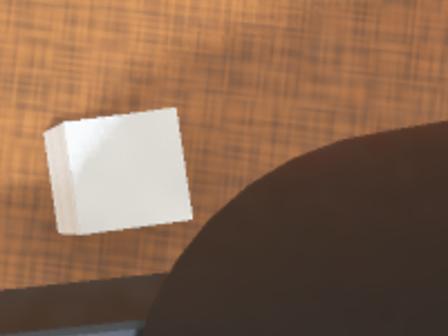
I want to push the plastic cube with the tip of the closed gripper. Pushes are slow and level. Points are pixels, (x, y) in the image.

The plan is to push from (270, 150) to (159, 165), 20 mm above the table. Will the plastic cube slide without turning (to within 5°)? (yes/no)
yes
